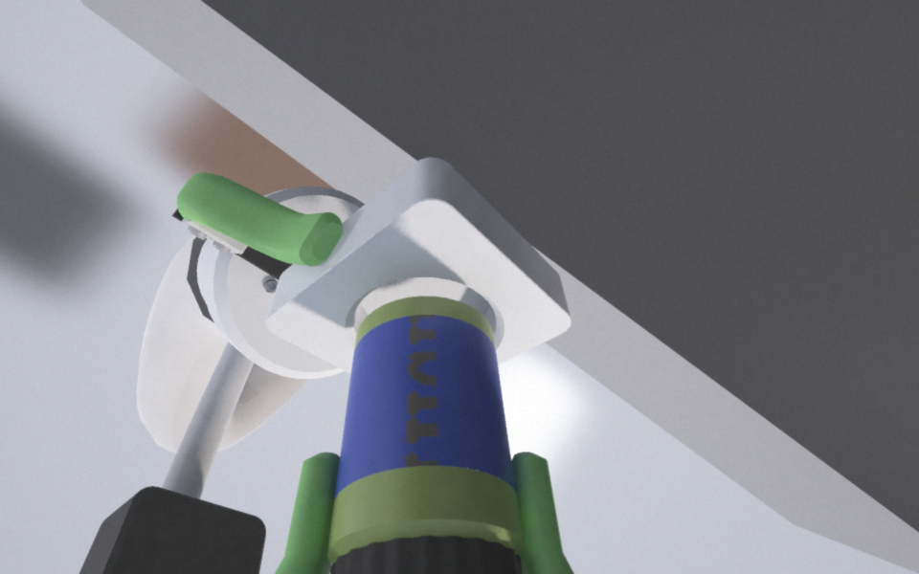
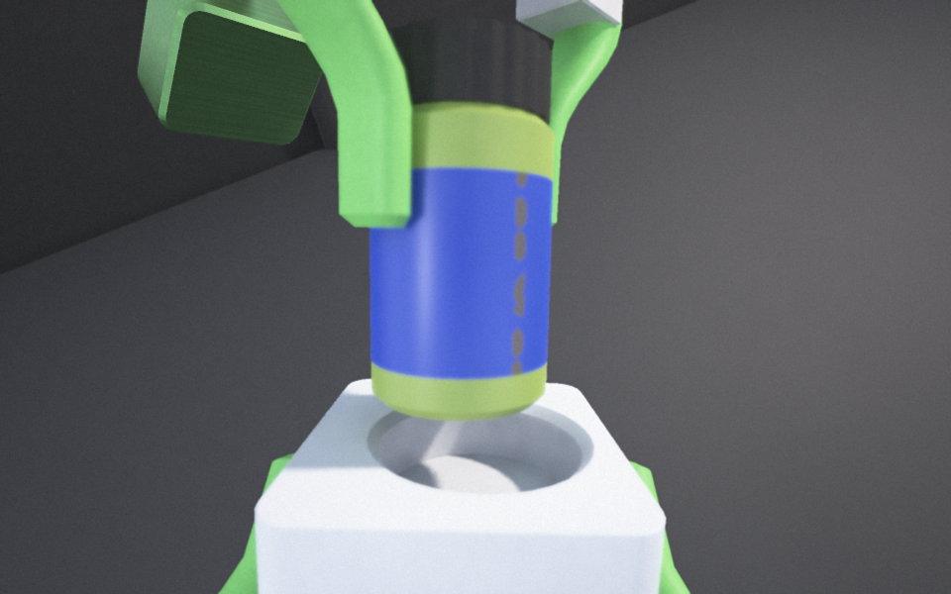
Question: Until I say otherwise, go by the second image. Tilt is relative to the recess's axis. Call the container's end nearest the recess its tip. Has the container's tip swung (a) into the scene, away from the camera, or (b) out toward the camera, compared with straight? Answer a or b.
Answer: b

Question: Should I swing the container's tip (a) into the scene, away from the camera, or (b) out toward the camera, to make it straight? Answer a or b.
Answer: a

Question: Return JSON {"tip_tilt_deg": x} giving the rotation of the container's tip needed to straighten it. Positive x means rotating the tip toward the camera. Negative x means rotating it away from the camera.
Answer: {"tip_tilt_deg": -2}

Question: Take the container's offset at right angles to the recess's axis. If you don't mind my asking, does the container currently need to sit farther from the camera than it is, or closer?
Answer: closer

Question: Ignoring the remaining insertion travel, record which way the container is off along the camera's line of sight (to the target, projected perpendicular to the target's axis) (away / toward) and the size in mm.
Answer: Away, 4.2 mm

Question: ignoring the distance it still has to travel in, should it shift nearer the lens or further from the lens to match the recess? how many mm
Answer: nearer the lens, 4.2 mm

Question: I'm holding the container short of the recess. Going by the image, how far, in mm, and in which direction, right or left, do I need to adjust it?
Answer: 4.4 mm, right

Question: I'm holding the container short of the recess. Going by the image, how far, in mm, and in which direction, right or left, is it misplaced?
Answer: 4.4 mm, left
